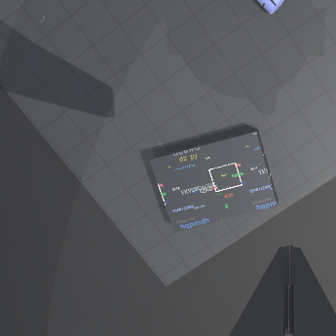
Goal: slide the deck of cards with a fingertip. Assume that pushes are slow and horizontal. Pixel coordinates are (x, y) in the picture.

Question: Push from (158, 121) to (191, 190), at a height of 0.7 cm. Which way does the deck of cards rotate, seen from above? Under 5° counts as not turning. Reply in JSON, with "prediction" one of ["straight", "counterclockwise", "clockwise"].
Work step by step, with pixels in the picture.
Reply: In the picture, it goes mostly down.
The center of mass is at (216, 180).
The push's line passes left of the center of mass.
Pushing down, left of the center of mass, turns it counterclockwise.
Answer: {"prediction": "counterclockwise"}
